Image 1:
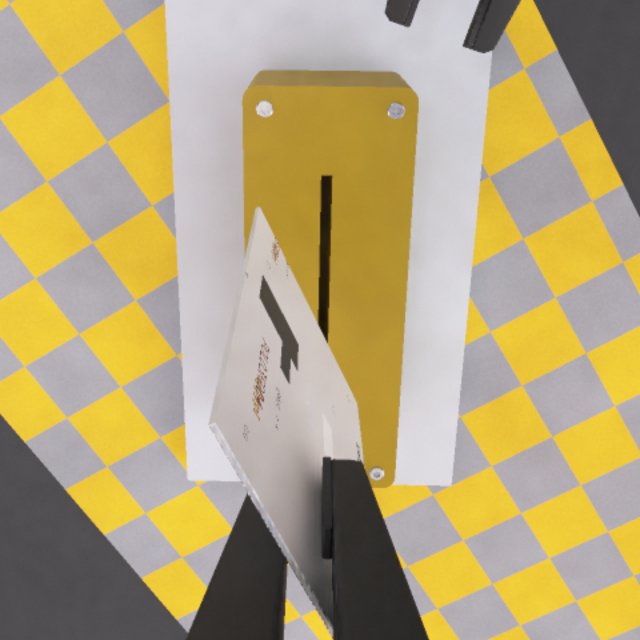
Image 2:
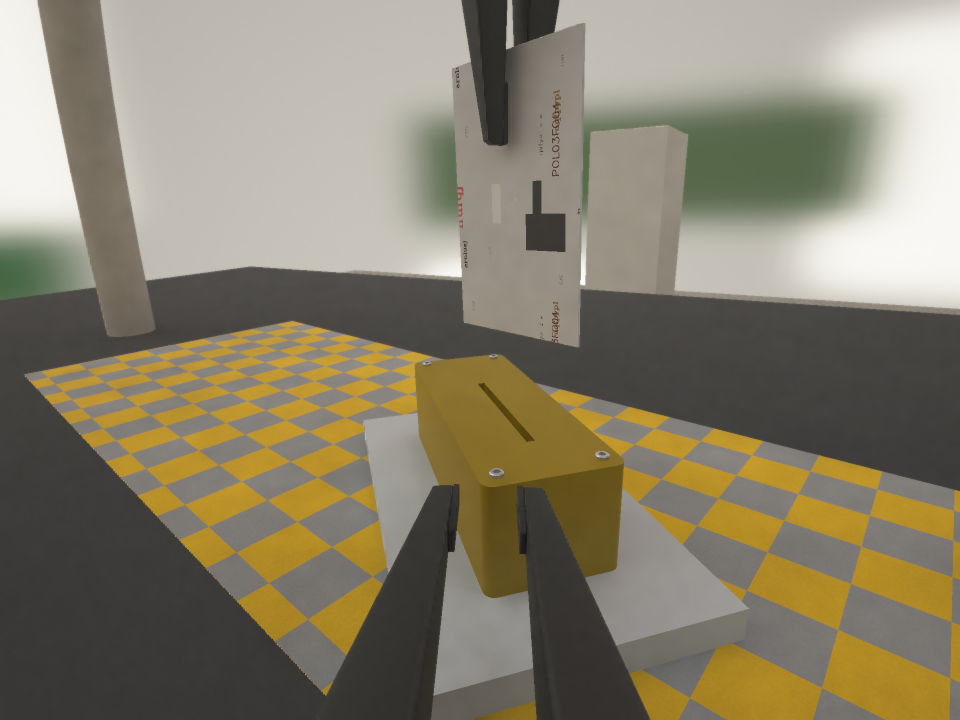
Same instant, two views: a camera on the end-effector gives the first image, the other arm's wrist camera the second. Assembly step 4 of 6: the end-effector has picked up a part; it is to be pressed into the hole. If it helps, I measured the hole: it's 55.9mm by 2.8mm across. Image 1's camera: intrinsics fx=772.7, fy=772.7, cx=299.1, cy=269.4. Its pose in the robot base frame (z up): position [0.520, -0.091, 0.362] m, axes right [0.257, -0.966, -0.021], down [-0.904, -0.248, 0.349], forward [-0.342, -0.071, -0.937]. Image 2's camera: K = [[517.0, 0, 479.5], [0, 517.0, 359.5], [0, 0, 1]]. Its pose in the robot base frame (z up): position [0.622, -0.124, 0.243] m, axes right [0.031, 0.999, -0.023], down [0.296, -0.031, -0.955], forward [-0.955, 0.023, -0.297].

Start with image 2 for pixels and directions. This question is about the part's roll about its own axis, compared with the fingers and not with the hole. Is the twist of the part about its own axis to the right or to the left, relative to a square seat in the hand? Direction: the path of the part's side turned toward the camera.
Right
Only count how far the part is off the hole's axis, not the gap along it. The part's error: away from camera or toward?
Toward the camera.
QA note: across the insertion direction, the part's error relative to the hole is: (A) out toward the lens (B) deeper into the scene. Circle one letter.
A
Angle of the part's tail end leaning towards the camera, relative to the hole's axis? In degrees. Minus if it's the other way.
-0.6
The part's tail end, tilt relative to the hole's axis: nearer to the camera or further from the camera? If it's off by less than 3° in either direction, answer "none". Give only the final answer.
none
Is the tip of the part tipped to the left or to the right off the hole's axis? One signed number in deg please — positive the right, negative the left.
0.9
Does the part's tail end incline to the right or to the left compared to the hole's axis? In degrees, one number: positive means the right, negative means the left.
-0.9
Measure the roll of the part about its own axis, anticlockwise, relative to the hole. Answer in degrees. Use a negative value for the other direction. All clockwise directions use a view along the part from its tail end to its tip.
25.2
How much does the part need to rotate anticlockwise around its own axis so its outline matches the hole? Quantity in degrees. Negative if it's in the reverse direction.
-25.2
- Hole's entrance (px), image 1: (324, 279)
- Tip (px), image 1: (309, 310)
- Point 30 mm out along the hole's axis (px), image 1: (325, 326)
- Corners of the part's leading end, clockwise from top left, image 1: (258, 213), (262, 211), (354, 398), (351, 399)
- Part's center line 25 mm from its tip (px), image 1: (309, 362)
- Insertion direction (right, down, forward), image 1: [0.02, -0.35, 0.94]
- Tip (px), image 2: (515, 333)
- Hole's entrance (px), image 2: (502, 408)
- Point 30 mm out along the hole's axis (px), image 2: (501, 327)
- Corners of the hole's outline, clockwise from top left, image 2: (477, 383), (484, 383), (535, 440), (526, 441)
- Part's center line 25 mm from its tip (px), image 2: (513, 259)
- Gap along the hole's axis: 28.1 mm
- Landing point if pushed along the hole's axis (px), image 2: (515, 410)
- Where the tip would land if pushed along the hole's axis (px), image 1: (309, 267)
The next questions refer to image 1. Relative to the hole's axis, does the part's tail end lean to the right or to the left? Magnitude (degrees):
0.6° right
